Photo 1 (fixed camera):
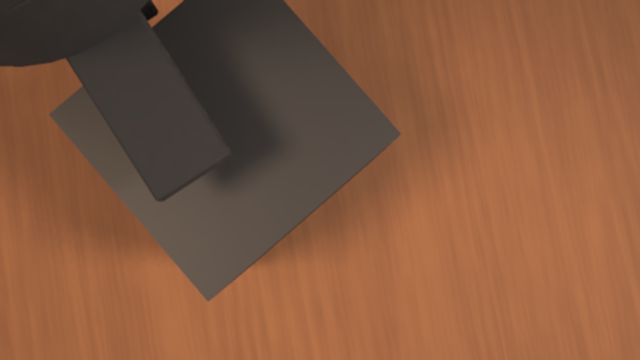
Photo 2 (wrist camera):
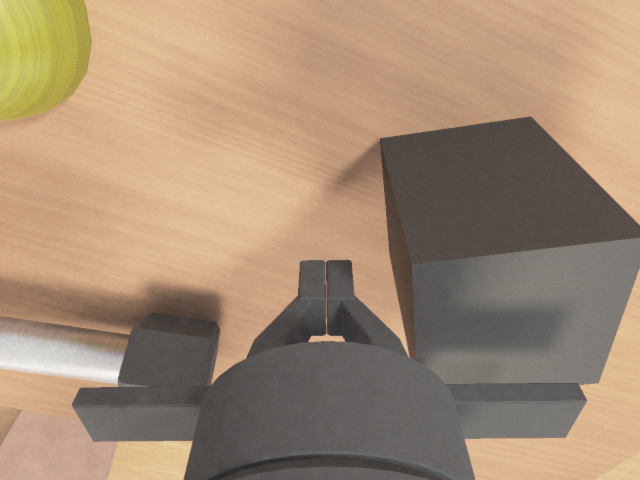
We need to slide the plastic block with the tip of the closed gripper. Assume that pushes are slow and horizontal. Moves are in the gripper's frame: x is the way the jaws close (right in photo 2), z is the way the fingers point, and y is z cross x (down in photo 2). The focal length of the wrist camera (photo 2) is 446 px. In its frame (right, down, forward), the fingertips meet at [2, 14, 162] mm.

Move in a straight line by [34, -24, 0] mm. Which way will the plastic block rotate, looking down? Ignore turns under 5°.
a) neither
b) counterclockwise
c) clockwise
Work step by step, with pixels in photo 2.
The push goes from [325, 278] to [427, 222].
In photo 2, it goes mostly right.
The center of mass is at [478, 248]. Projected to the push's height, it's at [481, 256].
The push's line passes above the center of mass.
Pushing right, above the center of mass, turns it clockwise.
Answer: c

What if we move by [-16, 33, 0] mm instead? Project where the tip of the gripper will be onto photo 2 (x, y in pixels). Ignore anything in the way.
[286, 339]

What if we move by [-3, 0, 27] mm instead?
[317, 234]
